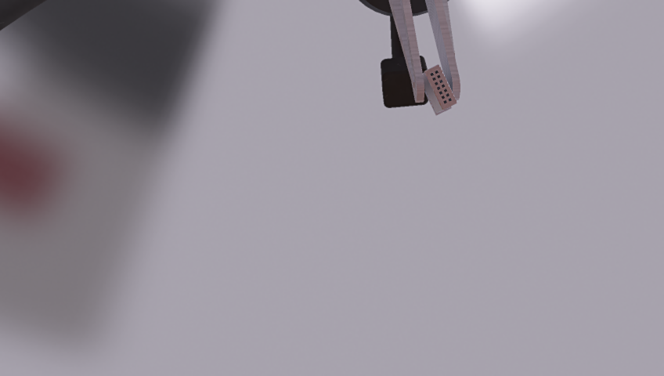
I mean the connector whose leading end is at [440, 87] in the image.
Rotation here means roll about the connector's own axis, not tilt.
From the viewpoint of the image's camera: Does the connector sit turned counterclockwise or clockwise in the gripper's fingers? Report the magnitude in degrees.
Counterclockwise, 23°
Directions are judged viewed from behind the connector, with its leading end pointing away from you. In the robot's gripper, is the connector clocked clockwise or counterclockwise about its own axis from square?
Clockwise
